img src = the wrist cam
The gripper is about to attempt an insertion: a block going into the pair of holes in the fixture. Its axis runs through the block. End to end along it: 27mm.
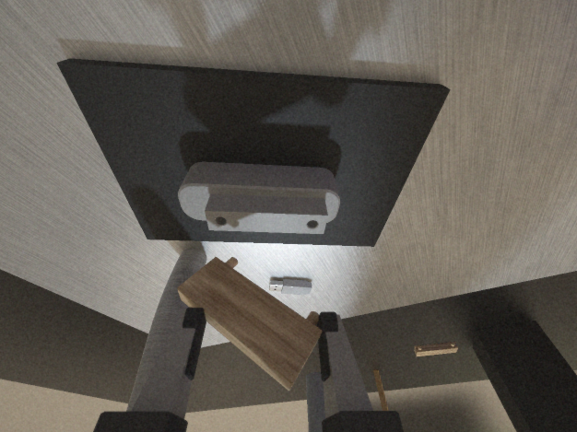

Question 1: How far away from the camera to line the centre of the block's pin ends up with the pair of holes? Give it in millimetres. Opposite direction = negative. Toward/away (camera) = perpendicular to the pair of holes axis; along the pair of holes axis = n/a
-12.7
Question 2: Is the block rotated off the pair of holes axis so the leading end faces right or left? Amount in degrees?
Right, 35°
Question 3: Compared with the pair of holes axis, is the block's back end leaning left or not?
Yes
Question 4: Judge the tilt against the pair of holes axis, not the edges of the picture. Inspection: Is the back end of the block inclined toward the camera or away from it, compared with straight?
The back end is inclined 3° toward the camera.
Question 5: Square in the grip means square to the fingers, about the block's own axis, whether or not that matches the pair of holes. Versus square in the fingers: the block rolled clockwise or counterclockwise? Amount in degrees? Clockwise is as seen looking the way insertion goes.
Clockwise, 1°
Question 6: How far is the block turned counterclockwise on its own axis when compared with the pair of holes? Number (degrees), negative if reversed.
-2
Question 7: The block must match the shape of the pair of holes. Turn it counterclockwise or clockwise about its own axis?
Counterclockwise
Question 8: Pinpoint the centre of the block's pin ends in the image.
[272, 285]
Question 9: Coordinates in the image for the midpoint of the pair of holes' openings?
[267, 223]
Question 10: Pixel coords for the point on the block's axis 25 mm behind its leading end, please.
[232, 331]
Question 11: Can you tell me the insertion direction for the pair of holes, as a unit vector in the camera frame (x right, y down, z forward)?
[-0.01, -0.69, 0.72]
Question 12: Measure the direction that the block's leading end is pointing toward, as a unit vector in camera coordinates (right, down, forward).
[0.56, -0.50, 0.66]
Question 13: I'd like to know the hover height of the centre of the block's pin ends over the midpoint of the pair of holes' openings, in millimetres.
25.6 mm
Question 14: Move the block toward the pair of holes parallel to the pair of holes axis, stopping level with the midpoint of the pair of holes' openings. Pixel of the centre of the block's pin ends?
[274, 240]
